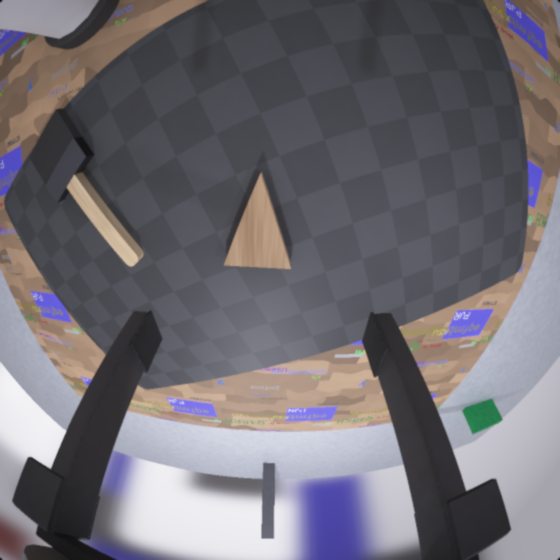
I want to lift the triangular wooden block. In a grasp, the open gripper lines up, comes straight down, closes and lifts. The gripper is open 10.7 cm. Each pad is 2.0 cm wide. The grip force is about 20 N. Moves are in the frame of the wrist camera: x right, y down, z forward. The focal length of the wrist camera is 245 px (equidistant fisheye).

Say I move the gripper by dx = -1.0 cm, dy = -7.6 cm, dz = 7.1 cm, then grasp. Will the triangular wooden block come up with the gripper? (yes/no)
yes

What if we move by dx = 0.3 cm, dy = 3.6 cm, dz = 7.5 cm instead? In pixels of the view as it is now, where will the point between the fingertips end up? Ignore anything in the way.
(270, 354)

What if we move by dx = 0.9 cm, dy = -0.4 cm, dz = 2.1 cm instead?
(276, 314)

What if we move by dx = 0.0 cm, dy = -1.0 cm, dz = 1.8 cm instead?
(260, 305)

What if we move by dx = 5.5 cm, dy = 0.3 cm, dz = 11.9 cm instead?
(325, 306)

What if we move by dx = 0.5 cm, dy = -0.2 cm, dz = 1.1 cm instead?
(269, 322)

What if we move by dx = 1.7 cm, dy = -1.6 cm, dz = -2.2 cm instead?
(297, 299)

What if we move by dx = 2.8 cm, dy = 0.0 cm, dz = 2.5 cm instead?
(309, 320)

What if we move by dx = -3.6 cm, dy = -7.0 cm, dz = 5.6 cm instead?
(216, 217)
